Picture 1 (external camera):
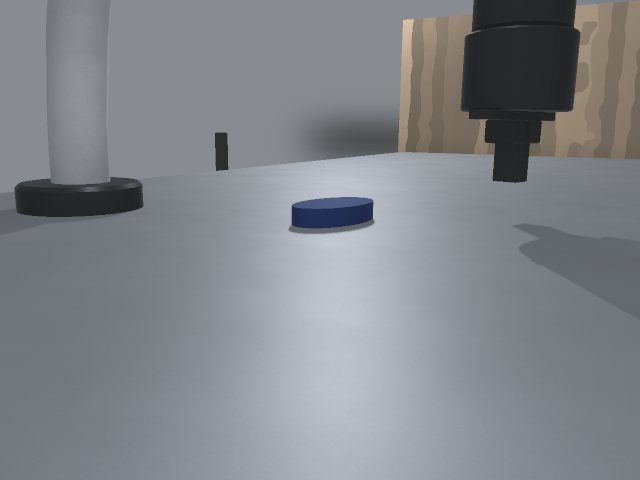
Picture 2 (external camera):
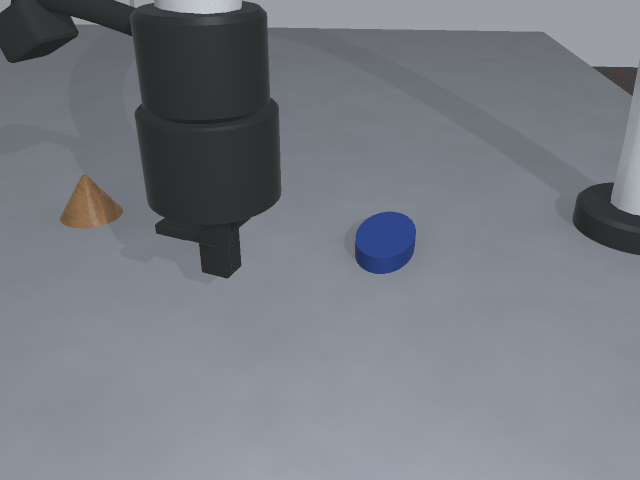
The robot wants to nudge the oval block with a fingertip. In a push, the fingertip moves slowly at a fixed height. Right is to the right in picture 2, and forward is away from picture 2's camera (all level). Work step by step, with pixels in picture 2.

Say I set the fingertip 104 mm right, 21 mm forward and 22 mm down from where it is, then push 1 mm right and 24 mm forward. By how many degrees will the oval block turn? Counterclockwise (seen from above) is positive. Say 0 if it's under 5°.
Center of mass: [385, 240]
Path: [388, 281] to [387, 262]
The line of the push goes through the center of mass.
That leaves almost no lever to turn it.
Answer: 0
